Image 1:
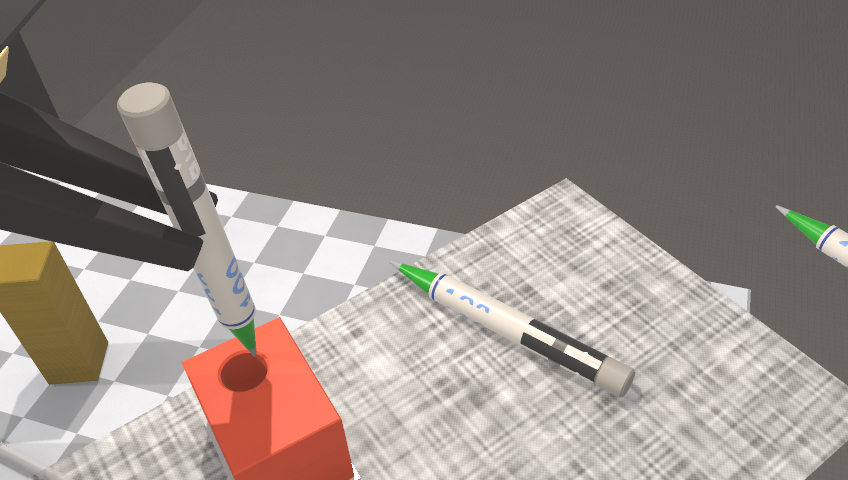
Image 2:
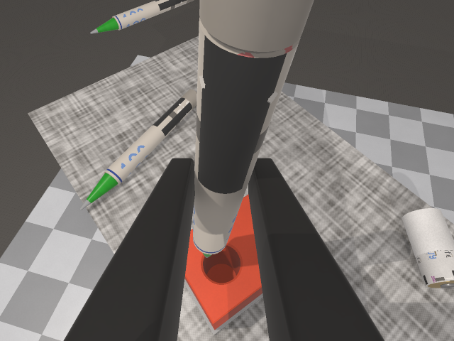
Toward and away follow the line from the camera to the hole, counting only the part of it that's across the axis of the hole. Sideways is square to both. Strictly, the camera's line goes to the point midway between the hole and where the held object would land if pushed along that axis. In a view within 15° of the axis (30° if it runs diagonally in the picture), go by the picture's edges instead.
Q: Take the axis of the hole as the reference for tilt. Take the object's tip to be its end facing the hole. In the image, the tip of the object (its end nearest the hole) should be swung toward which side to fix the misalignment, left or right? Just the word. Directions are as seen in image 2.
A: right

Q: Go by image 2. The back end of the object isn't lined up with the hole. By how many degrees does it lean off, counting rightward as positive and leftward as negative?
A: +5.2°

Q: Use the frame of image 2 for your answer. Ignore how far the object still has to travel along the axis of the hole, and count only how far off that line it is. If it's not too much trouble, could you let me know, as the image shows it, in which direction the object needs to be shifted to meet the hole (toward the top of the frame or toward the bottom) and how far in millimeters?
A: Toward the bottom of the frame, 3.2 mm

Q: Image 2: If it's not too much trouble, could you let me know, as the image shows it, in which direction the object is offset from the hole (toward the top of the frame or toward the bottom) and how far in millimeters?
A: Toward the top of the frame, 3.2 mm

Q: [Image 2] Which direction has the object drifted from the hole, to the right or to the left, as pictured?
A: It has drifted to the left.
